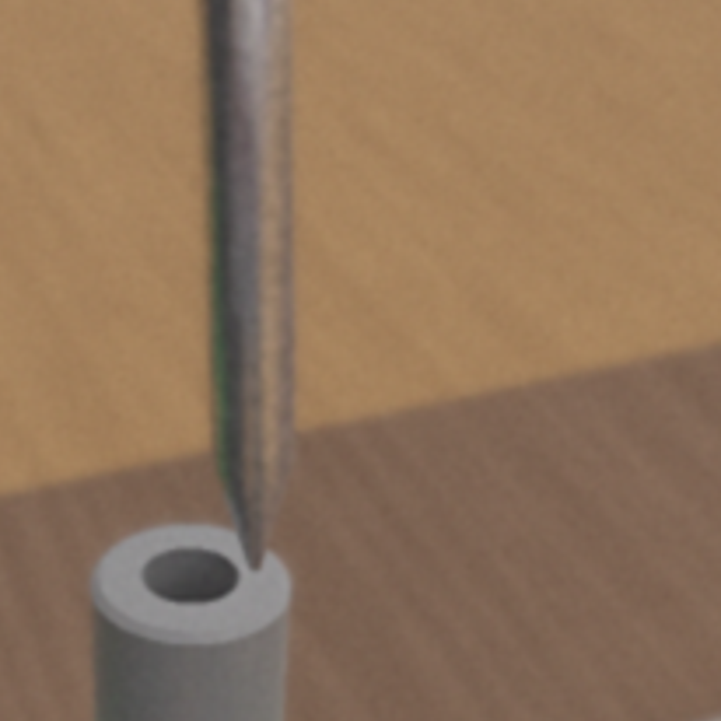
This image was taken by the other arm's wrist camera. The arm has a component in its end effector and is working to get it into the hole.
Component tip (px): (255, 568)
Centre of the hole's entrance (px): (190, 575)
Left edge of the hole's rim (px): (141, 573)
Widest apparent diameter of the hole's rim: 98 px
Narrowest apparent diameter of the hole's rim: 57 px
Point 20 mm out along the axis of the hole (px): (199, 153)
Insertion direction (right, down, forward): [0.00, 0.86, 0.51]
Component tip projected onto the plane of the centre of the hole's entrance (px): (253, 607)
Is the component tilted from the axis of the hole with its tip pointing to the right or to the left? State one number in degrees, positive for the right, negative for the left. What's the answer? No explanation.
3.1
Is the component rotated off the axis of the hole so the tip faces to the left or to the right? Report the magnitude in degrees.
Right, 3.1 degrees
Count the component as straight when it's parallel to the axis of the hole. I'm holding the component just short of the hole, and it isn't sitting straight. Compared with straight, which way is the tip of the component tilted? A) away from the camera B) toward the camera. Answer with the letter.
B
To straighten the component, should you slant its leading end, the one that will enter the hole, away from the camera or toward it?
away
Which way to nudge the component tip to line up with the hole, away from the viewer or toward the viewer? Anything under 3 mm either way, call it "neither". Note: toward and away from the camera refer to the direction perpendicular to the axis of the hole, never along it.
neither
